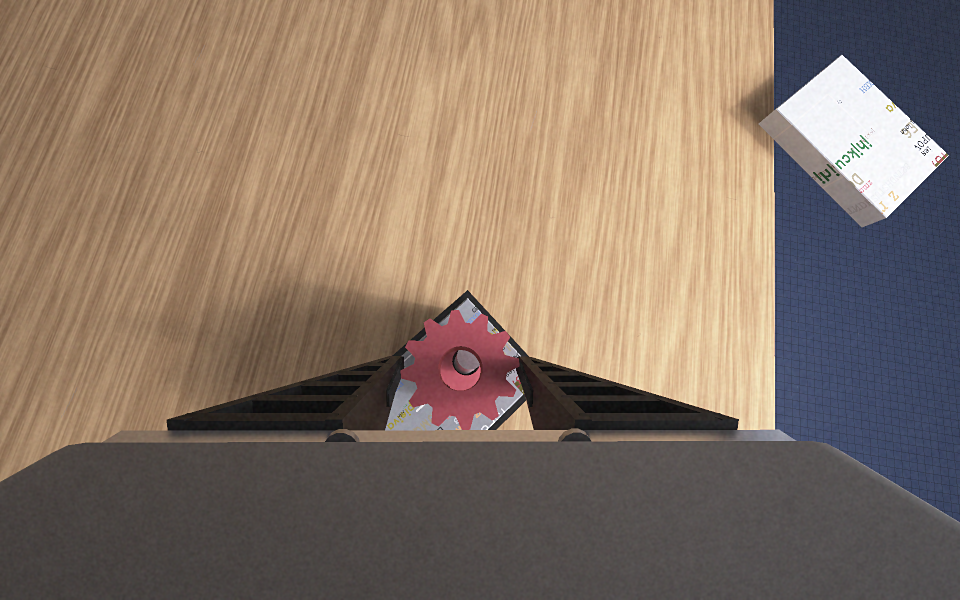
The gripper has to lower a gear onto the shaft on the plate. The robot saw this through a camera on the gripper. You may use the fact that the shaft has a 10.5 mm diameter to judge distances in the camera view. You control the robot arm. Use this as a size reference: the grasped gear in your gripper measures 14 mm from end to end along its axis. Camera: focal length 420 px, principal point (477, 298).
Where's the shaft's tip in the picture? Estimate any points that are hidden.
(470, 356)
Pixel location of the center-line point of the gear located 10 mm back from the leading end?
(460, 368)
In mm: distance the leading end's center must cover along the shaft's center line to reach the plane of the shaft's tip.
Can't tell exactly from nearly end-on: about 24 to 42 mm. A side view would help.
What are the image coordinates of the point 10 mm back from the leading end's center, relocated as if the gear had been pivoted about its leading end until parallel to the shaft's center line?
(461, 368)
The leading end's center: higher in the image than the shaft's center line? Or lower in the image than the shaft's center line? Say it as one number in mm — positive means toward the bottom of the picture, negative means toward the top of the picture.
7.0
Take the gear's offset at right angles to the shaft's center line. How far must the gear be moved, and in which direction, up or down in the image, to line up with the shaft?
7.0 mm up
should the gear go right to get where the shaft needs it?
yes
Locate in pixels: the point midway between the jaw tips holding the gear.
(460, 363)
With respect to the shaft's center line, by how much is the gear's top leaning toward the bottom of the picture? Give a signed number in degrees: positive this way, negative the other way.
0.9
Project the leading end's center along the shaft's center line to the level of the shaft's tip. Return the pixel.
(457, 374)
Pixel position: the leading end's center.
(460, 370)
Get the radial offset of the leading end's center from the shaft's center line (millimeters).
8.7 mm
